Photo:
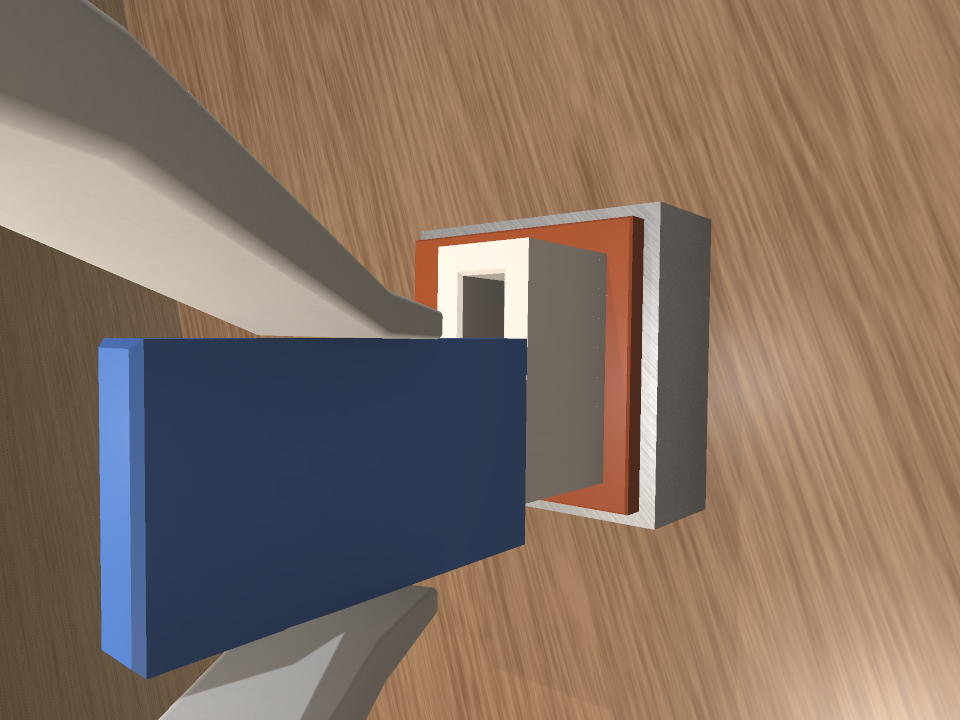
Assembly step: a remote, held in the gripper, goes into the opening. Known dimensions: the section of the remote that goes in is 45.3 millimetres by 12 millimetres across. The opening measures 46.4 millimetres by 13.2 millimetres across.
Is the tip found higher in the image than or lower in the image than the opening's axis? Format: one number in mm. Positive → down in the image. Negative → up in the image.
16.7
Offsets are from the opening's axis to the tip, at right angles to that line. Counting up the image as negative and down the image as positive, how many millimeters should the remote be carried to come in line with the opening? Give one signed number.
-16.7 mm
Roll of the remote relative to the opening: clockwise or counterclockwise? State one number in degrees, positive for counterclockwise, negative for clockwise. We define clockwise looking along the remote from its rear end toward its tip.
0
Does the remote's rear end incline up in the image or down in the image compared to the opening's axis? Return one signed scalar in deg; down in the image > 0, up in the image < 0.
1
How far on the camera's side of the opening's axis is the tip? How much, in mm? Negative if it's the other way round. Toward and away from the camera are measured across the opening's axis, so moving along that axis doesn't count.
12.1
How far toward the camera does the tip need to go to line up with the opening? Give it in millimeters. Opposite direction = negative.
-12.1
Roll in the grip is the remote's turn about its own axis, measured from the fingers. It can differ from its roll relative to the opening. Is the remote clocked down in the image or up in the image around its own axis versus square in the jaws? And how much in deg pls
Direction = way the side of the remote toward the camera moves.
0°
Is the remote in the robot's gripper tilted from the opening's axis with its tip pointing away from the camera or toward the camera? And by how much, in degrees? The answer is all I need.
toward, 1°
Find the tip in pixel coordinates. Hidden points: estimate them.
[508, 438]
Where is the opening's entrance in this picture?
[479, 369]
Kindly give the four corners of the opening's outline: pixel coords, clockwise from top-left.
[460, 275], [502, 272], [499, 466], [458, 460]
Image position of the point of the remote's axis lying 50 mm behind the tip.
[329, 468]
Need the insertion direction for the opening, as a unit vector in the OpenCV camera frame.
[0.64, -0.01, 0.77]
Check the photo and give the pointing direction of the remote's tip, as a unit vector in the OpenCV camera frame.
[0.65, -0.02, 0.76]
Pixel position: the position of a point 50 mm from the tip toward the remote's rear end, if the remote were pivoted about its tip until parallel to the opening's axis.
[331, 464]
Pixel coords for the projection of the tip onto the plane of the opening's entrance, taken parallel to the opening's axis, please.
[525, 436]
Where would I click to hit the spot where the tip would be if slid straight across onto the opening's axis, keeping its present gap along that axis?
[462, 369]
